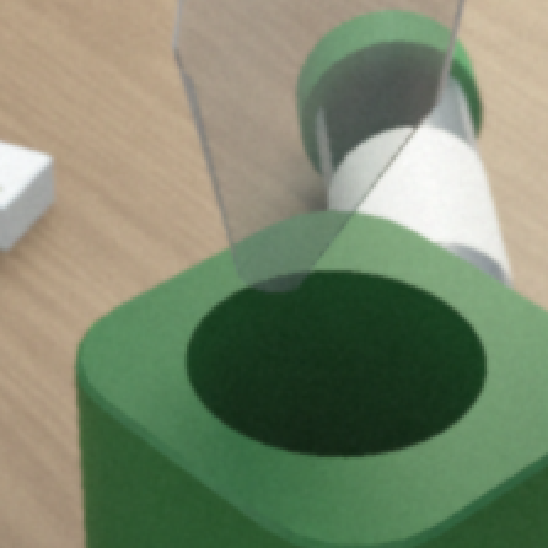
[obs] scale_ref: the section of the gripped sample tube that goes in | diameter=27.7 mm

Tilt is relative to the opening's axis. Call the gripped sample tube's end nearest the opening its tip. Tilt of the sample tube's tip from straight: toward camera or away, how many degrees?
Toward, 4.6°
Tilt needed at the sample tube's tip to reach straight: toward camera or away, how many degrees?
Away, 4.6°
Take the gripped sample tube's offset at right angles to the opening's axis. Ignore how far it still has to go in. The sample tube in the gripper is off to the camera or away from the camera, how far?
Away from the camera, 10.4 mm.
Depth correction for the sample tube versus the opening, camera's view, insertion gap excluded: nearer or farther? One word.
nearer
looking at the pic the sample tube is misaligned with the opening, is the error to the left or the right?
to the left
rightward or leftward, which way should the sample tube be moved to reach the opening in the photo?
rightward
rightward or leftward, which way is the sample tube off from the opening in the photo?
leftward
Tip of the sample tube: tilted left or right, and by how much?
Left by 8.5°
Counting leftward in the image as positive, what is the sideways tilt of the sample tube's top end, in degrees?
-8.5°
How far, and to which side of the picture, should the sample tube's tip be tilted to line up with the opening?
8.5° to the right
